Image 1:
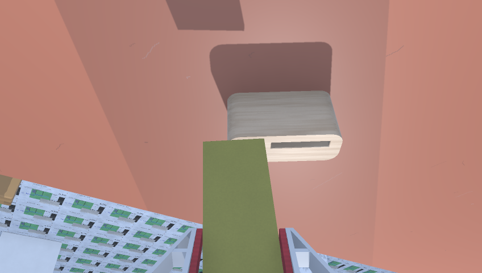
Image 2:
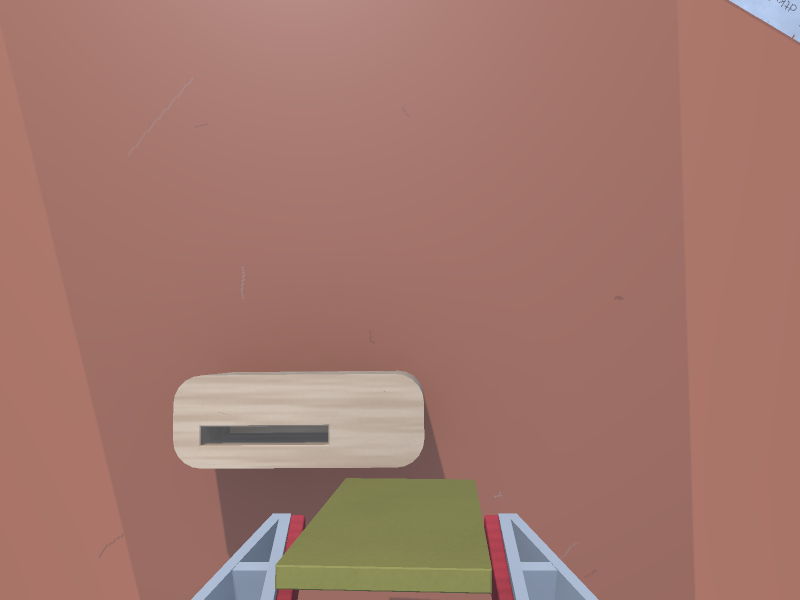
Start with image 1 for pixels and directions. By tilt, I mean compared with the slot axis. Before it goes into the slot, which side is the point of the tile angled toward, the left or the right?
It's angled toward the left.
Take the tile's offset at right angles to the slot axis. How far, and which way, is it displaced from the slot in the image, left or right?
32.9 mm left
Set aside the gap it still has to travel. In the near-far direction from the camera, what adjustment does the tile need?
Move it farther from the camera.
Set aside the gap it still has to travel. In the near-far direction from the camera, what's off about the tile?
It's too near the camera.
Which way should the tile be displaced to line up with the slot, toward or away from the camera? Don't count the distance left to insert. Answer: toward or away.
away
